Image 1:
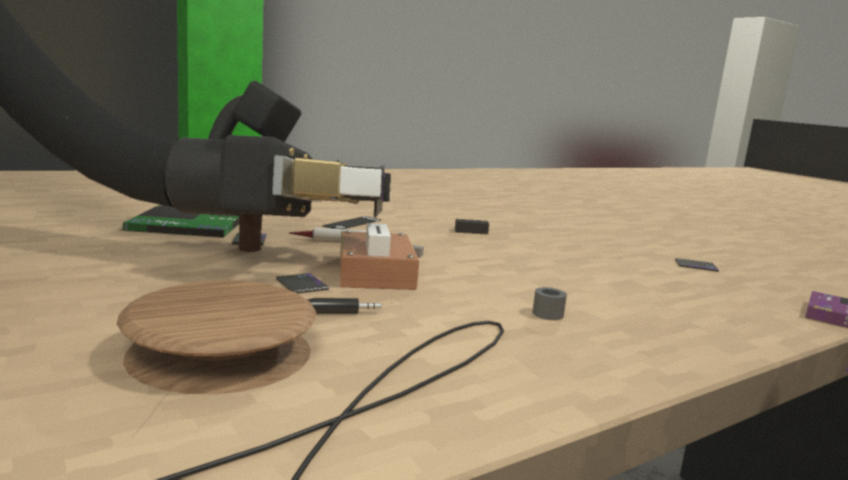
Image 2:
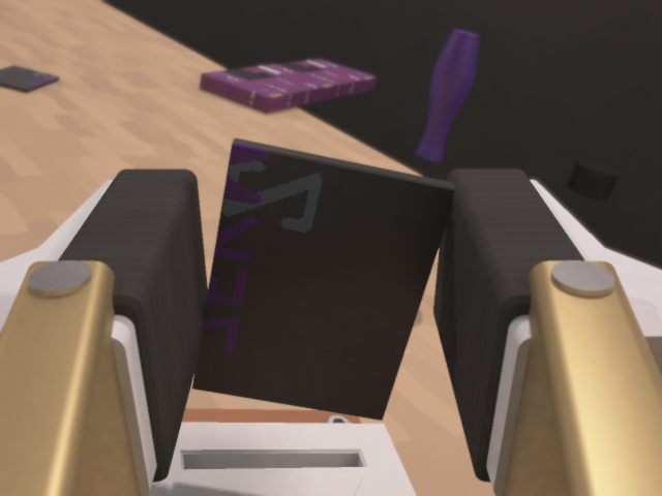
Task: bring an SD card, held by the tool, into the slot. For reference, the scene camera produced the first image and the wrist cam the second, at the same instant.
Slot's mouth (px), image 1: (378, 229)
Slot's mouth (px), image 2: (276, 458)
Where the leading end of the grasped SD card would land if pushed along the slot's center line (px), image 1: (376, 229)
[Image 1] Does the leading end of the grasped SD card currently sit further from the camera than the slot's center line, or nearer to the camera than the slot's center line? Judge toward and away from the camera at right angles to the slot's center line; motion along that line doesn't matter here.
Further
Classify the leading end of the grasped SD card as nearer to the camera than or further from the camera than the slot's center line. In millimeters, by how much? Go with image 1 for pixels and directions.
0.6 mm further
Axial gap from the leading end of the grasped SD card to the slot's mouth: 10.7 mm
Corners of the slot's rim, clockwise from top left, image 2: (183, 452), (359, 451), (364, 464), (184, 467)
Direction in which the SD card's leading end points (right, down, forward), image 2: [-0.21, 0.87, 0.44]
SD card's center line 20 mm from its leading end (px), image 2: (322, 262)
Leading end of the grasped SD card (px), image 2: (288, 400)
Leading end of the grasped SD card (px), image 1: (377, 214)
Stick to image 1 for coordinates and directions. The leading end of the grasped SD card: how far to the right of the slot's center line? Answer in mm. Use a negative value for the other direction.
-1.0
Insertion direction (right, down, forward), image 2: [-0.22, 0.88, 0.43]
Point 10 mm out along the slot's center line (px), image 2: (291, 400)
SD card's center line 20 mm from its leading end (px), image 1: (379, 185)
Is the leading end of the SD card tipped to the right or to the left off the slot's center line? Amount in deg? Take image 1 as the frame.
0°
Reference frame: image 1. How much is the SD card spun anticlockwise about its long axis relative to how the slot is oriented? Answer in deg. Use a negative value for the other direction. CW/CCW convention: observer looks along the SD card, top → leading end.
-13
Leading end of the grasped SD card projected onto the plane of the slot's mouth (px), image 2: (272, 463)
